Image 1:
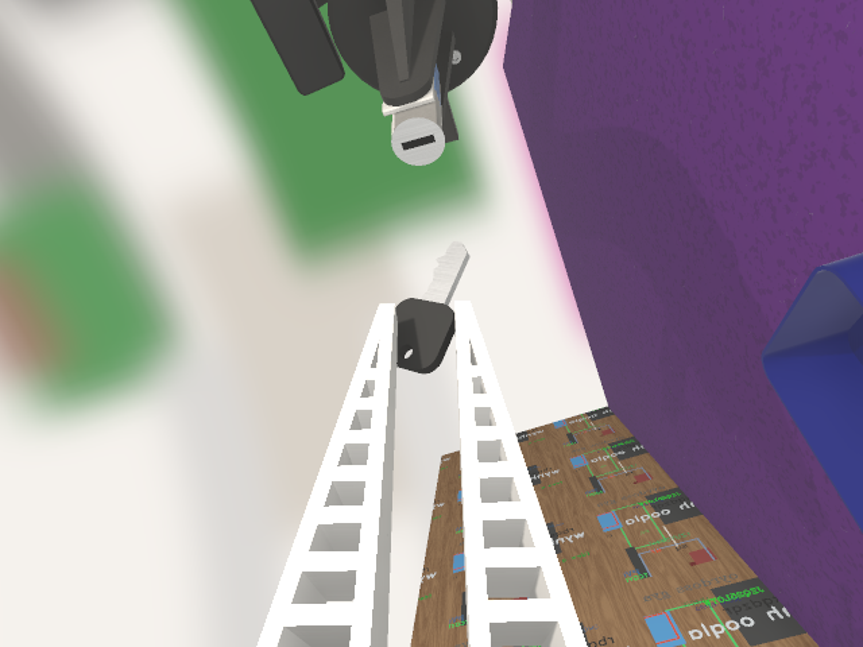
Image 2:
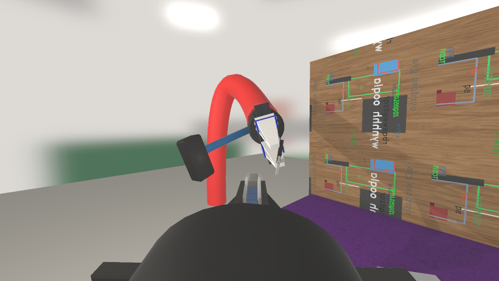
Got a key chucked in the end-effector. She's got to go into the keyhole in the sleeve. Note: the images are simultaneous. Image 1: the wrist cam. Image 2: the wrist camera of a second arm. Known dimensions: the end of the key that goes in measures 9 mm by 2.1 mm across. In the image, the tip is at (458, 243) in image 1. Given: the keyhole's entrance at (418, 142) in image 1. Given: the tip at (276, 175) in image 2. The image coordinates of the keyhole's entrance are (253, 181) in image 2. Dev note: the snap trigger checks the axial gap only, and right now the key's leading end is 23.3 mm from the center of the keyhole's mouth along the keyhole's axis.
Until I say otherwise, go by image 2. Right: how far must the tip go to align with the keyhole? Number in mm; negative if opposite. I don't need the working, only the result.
-18.3

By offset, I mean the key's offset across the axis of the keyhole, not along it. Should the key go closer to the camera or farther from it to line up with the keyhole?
Closer

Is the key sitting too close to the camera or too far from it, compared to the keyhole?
Too far

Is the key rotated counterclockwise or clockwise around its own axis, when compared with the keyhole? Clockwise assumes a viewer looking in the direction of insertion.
counterclockwise

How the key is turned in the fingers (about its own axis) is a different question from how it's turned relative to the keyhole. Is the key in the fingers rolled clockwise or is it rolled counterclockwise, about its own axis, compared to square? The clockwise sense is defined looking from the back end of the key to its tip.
counterclockwise

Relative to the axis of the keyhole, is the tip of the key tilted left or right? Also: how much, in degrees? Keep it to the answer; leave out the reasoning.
13.0° left

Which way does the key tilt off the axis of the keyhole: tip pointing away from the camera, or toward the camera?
away

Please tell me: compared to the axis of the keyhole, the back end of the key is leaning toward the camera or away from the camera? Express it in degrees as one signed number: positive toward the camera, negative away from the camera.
28.4
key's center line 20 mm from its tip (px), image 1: (430, 306)
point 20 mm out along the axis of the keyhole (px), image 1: (418, 187)
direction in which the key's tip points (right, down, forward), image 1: [0.39, -0.87, 0.30]
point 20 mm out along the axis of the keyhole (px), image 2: (254, 170)
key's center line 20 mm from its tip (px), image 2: (279, 157)
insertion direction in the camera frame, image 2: [-0.04, 0.23, -0.97]
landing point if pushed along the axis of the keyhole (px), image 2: (280, 188)
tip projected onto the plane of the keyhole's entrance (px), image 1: (454, 190)
